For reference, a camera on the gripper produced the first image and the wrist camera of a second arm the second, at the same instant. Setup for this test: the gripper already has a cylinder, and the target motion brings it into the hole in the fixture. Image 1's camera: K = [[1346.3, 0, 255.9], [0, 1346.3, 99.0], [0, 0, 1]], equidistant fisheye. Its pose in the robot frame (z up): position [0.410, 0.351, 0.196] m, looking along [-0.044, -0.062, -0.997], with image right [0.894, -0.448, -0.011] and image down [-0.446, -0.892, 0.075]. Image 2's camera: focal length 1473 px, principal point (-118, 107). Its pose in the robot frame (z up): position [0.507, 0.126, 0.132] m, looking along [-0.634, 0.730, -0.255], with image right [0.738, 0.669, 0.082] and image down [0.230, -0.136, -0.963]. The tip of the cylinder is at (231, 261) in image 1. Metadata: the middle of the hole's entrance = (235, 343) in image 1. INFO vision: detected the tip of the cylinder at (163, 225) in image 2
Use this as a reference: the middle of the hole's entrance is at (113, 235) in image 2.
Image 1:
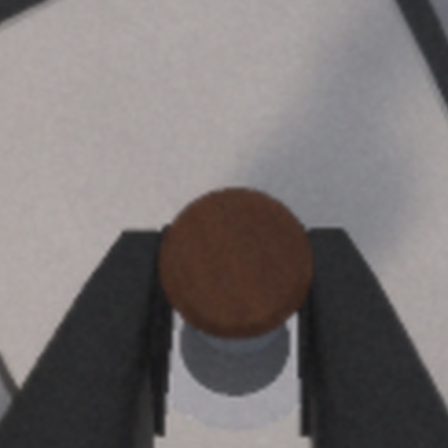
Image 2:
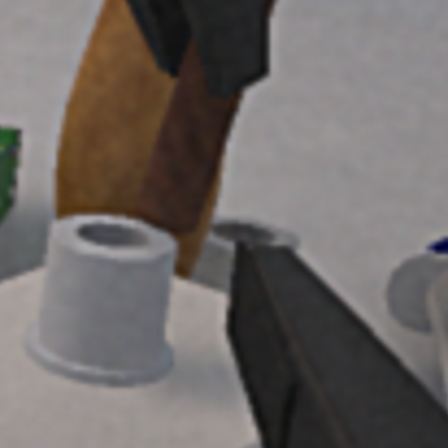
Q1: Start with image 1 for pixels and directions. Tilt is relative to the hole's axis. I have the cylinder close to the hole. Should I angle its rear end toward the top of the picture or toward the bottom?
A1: Bottom

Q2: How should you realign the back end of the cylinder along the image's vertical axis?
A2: Tilt it down

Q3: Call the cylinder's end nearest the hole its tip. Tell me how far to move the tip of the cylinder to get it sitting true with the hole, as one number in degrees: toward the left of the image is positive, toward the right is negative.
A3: -2.0°

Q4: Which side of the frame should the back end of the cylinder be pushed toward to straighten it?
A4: Left

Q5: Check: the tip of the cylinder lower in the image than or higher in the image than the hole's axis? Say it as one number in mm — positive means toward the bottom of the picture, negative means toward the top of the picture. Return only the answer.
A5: -9.3

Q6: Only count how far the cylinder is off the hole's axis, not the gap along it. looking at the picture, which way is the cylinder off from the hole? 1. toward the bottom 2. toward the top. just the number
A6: 2

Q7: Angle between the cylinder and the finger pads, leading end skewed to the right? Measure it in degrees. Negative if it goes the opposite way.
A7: -2.1
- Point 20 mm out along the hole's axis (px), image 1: (229, 397)
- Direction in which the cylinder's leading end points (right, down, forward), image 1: [-0.02, 0.12, 0.99]
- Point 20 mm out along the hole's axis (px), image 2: (128, 116)
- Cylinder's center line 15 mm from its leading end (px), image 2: (192, 139)
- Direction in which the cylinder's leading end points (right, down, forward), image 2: [-0.27, 0.94, 0.21]
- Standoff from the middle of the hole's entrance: 1.2 mm
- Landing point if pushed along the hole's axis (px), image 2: (162, 231)
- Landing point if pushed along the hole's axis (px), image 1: (231, 258)

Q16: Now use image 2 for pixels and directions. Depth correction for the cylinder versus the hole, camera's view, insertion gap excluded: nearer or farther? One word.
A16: nearer

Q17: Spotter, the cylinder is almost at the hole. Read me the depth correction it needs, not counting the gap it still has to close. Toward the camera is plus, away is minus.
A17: +5.3 mm

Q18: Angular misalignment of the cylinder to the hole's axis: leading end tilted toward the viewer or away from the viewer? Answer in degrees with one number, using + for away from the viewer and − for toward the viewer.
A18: -4.3
